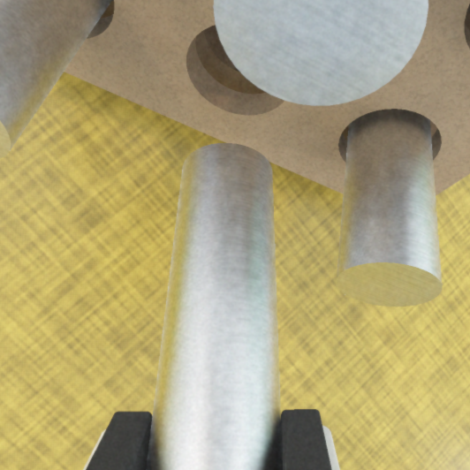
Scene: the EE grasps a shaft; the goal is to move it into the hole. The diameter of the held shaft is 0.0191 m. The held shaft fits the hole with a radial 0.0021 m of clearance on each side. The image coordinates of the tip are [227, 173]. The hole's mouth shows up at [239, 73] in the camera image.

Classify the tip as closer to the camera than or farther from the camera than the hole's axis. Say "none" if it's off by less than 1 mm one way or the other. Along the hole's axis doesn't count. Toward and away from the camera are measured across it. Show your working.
Tip at [227, 173], hole at [239, 73]
Gap along the axis ≈ 18.0 mm
Pushed straight in, it lands at [244, 115]
Its miss has a component of 37.9 px farther from the camera
Scale that way ≈ 3.39 px/mm
Offset = 37.9 / 3.39 = 11.2 mm
Answer: farther
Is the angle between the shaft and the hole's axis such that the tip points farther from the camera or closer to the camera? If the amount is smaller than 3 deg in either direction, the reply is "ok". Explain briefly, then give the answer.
If it were straight, the shaft would be seen about 53° from end-on
It's seen about 51° from end-on
Its tail end leans 53 - 51 = 2° closer to the camera, so its tip points farther from the camera
Answer: ok
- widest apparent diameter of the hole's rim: 111 px
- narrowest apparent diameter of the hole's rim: 88 px
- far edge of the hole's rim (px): [229, 112]
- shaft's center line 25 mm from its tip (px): [223, 282]
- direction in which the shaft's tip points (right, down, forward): [-0.01, -0.83, 0.56]
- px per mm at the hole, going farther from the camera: 3.8
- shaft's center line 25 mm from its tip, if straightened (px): [197, 280]
